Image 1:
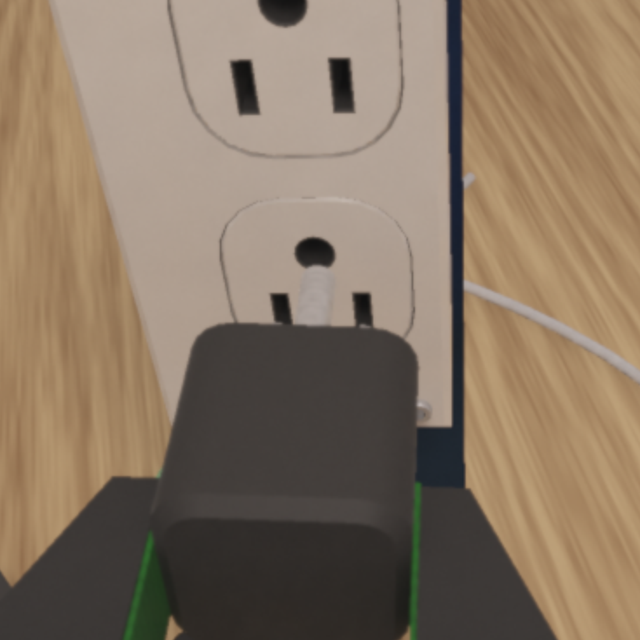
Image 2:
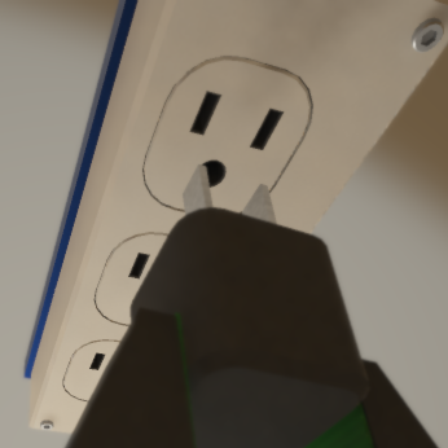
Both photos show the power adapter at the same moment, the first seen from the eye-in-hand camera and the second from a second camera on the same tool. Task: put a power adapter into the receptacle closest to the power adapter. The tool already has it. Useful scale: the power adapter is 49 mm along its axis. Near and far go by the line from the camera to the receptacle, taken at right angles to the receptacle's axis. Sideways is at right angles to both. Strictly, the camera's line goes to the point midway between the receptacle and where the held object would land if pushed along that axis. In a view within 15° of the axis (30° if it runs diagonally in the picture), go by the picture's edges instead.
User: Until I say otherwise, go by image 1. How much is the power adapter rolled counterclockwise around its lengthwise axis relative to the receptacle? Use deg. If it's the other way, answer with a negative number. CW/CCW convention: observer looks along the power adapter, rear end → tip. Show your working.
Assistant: Across its tip, its midline runs from [270, 309] to [370, 313]
Matched to the receptacle, that would run from [270, 312] to [370, 310]
So it's rolled about 4° clockwise
So: -4
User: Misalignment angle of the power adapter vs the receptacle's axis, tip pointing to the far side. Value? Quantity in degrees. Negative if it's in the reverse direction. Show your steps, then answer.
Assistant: If it were straight, the power adapter would be seen about 39° from end-on
It's seen about 39° from end-on
Its rear end leans 39 - 39 = 0°
So: 0
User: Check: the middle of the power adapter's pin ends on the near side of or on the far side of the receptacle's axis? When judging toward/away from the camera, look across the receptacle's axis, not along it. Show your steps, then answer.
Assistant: Image 1: tip at [320, 311], receptacle at [319, 286]
Image 2: tip at [210, 211], receptacle at [223, 147]
Let g be the gap along the axis, d the offset away from image 1's camera, and s the offset to the right in image 1
s ≈ 0.7 mm
In image 1 it looks 3.5 mm out along the axis: 0.62 g + 0.79 d = 3.5
In image 2 it looks 9.9 mm out along the axis: 0.57 g - 0.54 d - 0.62 s = 9.9
Solving: g = 12.8 mm, d = -5.6 mm
So: Near side
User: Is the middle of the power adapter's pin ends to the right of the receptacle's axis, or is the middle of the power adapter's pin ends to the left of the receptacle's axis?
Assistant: Right
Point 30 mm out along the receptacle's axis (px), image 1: [300, 424]
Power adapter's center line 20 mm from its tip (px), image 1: [308, 410]
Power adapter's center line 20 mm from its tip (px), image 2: [223, 287]
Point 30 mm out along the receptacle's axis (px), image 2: [245, 254]
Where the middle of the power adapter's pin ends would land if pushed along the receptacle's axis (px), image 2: [203, 169]
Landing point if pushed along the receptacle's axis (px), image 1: [327, 256]
